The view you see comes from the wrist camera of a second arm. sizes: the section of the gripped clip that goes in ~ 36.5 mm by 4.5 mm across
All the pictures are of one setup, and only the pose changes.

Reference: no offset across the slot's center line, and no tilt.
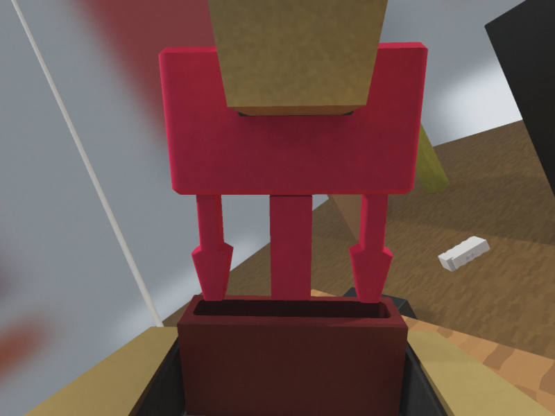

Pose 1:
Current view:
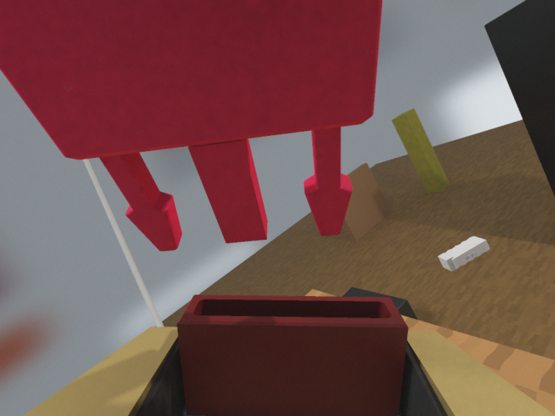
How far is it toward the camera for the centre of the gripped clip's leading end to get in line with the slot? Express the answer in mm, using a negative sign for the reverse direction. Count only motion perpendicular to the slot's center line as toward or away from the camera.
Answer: -0.1
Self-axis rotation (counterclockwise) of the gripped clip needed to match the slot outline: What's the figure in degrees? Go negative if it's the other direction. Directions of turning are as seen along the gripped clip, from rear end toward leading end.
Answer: -0.3
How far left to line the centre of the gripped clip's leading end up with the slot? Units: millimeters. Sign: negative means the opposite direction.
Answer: -7.8
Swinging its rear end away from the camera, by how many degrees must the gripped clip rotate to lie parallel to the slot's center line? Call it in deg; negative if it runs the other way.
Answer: +27.8

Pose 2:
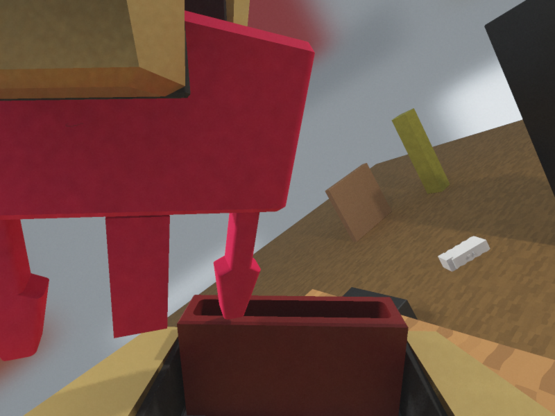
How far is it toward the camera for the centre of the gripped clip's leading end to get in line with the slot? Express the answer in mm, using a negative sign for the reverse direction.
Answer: -5.4
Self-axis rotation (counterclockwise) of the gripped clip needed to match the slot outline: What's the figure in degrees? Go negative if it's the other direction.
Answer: -26.6
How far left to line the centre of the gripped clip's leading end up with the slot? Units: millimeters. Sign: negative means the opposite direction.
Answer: -25.7
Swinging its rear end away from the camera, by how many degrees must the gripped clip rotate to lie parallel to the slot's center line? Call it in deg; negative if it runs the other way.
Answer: +10.7
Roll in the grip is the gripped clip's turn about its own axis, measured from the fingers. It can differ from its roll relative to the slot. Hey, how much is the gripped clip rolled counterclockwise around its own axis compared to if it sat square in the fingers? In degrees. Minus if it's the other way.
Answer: +27.3

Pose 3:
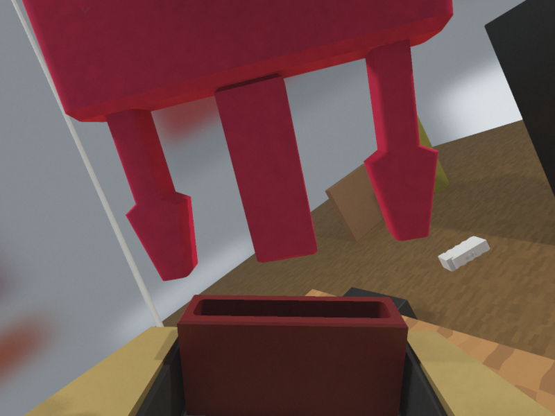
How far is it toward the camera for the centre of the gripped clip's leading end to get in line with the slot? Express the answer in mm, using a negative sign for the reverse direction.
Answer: -16.4
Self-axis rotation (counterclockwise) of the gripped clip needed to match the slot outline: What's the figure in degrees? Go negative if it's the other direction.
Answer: +2.1
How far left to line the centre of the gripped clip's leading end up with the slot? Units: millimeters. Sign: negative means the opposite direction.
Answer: -0.3
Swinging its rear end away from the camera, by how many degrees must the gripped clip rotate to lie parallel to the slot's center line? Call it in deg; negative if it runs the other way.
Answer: +0.4

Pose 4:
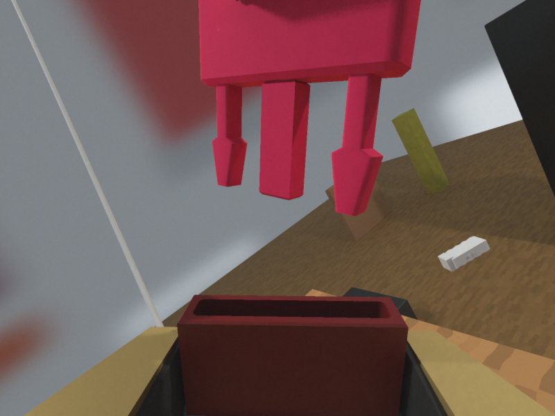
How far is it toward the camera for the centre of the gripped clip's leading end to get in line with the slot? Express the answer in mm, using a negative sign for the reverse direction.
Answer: +4.8
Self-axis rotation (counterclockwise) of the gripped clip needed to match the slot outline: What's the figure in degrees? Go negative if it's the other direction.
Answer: +36.6
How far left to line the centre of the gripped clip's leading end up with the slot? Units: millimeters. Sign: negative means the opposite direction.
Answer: -1.8
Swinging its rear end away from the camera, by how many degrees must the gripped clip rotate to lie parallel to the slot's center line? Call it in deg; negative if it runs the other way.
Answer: +0.6
